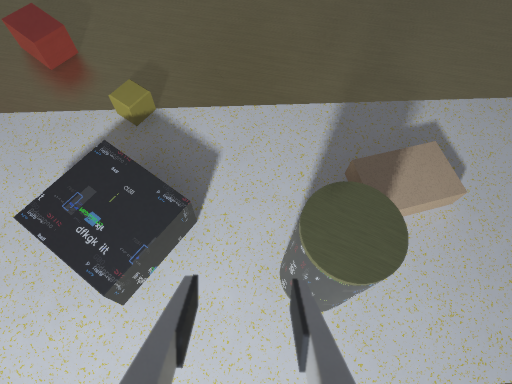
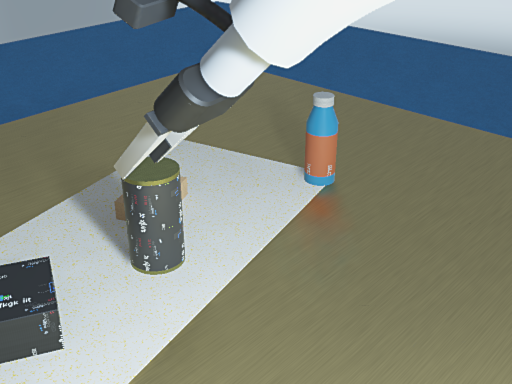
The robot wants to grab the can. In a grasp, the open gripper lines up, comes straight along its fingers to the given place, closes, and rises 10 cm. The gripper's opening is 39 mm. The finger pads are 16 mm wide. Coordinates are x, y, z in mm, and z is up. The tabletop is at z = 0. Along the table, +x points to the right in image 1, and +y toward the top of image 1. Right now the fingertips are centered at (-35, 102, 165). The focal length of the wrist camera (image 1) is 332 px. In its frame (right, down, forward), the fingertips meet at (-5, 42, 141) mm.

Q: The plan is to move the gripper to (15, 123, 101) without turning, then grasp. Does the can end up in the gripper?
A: No.

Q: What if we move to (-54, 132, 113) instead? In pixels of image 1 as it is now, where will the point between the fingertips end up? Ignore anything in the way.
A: (213, 254)

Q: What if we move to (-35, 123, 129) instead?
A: (244, 263)

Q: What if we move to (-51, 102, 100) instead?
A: (217, 311)

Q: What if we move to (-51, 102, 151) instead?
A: (209, 297)
